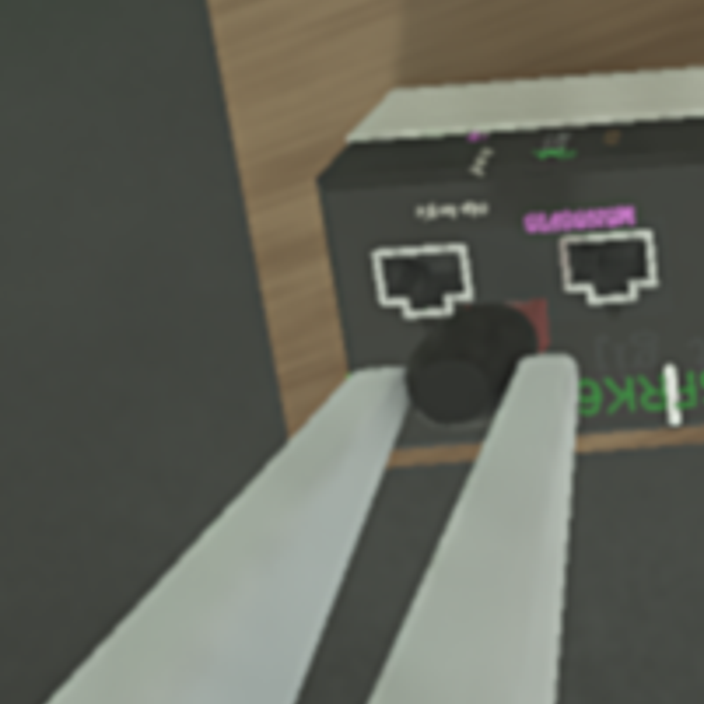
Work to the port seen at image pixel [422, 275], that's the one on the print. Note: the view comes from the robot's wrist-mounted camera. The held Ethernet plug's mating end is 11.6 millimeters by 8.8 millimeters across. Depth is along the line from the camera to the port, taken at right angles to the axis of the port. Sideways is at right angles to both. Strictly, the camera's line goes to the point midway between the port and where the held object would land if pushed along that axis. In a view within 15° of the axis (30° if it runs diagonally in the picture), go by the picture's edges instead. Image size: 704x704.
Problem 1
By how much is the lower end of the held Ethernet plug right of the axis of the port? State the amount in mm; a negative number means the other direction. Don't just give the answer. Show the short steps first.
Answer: Tip at (508, 323), port at (422, 275)
Gap along the axis ≈ 8.0 mm
Pushed straight in, it lands at (516, 302)
Its miss has a component of 96.3 px right
Scale that way ≈ 6.64 px/mm
Offset = 96.3 / 6.64 = 14.5 mm
So: 14.5
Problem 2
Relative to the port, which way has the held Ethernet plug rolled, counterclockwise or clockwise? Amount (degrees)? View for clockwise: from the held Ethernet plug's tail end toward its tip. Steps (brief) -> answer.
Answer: Across its tip, its midline runs from (469, 326) to (547, 320)
Matched to the port, that would run from (469, 326) to (547, 320)
So it's rolled about 0°
So: 0°
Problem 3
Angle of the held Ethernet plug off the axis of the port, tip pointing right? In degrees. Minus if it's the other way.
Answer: 6
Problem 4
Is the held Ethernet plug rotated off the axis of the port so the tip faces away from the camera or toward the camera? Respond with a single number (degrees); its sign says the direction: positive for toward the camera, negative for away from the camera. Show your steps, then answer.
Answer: If it were straight, the held Ethernet plug would be seen about 26° from end-on
It's seen about 16° from end-on
Its tail end leans 26 - 16 = 10° toward the camera, so its tip points away from the camera
So: -10
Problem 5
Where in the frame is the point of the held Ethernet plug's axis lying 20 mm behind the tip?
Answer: (481, 356)
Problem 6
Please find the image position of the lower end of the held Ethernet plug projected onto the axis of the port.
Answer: (410, 296)
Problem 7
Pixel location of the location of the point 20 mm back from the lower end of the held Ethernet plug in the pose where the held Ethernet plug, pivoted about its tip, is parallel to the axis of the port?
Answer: (484, 386)
